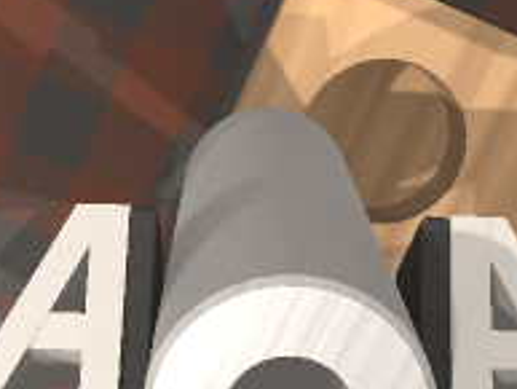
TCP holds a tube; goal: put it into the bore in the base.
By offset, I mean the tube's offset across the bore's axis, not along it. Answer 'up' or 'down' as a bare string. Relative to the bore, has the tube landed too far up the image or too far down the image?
down

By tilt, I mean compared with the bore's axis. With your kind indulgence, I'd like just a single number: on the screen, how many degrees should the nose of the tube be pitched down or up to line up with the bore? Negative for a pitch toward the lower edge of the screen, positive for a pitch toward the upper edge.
-5°

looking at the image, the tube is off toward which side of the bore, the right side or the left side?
the left side
